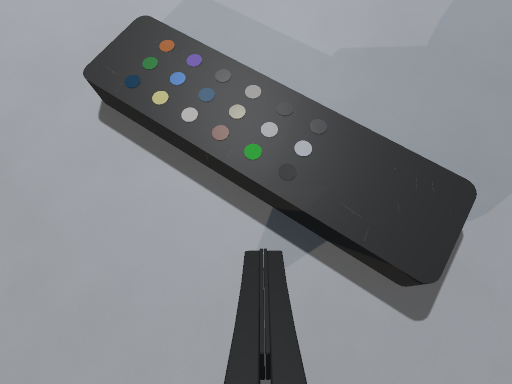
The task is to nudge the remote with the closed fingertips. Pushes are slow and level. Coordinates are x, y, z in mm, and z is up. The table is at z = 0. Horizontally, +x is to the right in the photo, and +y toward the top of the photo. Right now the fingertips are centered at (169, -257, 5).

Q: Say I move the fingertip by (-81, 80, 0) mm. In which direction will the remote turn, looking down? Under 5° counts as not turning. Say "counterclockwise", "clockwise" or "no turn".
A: no turn

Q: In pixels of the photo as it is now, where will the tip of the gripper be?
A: (95, 95)

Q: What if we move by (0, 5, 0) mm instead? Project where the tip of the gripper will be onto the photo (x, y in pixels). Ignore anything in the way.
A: (263, 246)
